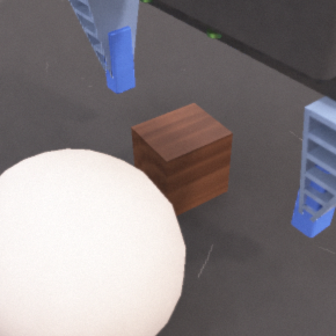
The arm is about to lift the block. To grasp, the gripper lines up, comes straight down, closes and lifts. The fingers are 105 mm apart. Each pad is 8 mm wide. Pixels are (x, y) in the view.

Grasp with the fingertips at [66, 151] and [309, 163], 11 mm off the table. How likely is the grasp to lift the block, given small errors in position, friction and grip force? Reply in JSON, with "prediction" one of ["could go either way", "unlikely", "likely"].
{"prediction": "could go either way"}
